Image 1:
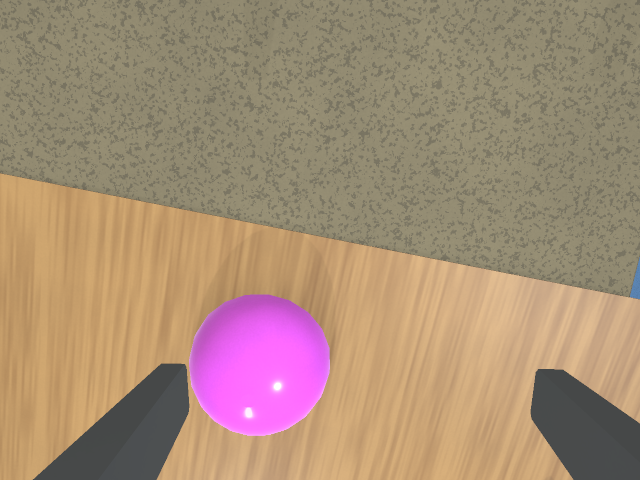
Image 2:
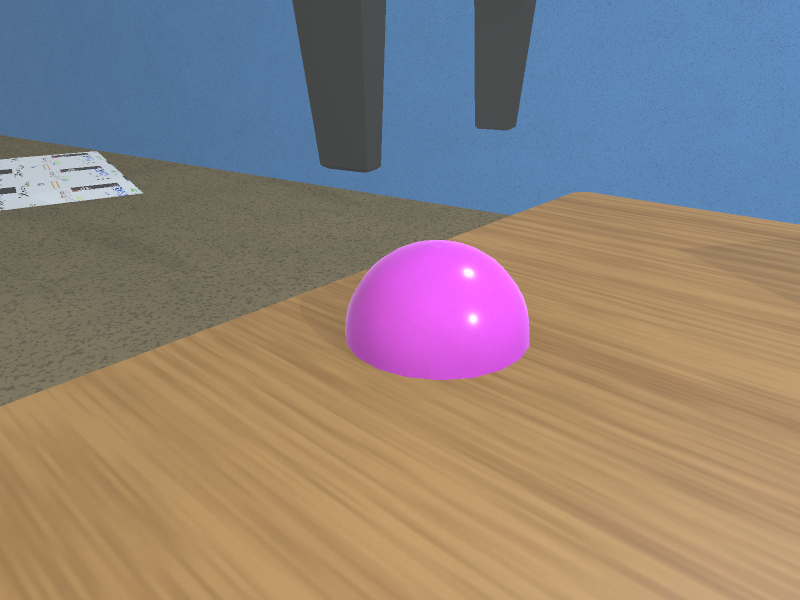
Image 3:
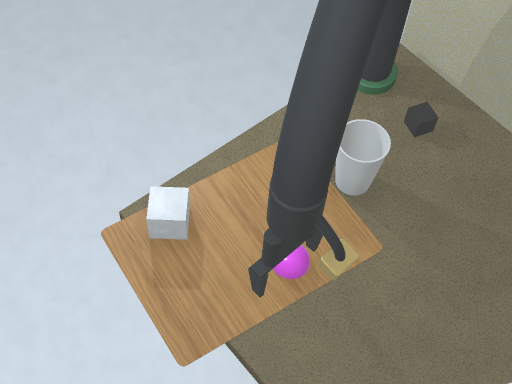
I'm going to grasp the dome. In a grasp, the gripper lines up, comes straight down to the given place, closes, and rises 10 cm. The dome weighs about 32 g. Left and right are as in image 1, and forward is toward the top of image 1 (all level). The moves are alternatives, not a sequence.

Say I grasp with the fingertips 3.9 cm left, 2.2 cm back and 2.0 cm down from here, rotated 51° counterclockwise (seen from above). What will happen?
The fingers miss it, and close on air.

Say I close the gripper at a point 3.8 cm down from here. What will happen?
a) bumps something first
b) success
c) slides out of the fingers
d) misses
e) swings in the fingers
a

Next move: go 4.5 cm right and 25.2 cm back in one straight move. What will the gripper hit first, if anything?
The cube
